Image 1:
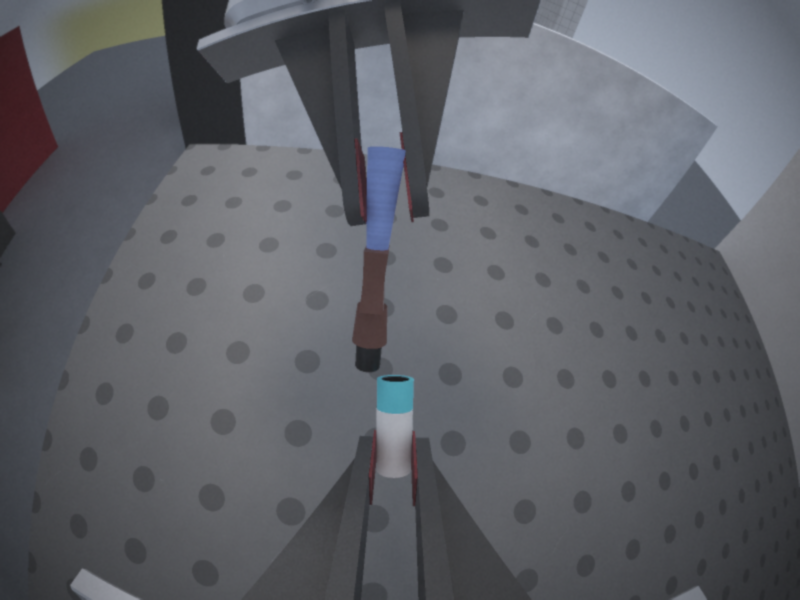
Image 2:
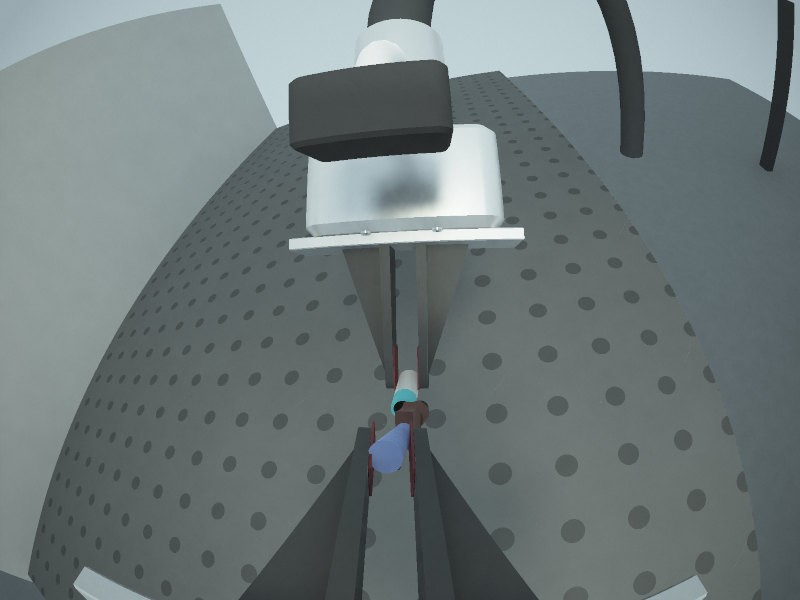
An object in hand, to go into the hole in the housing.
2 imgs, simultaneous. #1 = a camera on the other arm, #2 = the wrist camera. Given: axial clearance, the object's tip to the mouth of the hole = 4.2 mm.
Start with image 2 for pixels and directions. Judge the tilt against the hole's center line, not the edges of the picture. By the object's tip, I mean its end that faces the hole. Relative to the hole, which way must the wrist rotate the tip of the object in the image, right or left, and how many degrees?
Left, 8 degrees

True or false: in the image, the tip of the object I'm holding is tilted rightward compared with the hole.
True

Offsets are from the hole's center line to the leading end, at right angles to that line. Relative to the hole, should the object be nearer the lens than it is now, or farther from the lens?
Farther

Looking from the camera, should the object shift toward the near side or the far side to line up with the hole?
Far side

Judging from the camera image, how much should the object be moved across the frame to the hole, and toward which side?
7.5 mm toward the left

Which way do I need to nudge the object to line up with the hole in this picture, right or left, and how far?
Left, 7.5 mm

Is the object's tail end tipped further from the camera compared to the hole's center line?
No

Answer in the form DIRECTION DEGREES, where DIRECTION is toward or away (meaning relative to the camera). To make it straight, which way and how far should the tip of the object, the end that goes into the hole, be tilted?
toward 17
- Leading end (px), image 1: (367, 366)
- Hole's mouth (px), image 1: (395, 378)
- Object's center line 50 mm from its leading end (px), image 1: (382, 189)
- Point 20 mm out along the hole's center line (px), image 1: (396, 312)
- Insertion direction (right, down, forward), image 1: [-0.02, 1.00, 0.01]
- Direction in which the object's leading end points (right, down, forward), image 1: [-0.10, 0.94, 0.31]
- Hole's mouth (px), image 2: (402, 408)
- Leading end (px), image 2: (420, 408)
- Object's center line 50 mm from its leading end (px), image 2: (394, 445)
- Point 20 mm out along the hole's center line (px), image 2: (397, 434)
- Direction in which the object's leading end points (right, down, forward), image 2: [0.22, 0.07, 0.97]
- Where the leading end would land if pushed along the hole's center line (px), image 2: (421, 403)
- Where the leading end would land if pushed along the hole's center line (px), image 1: (367, 380)
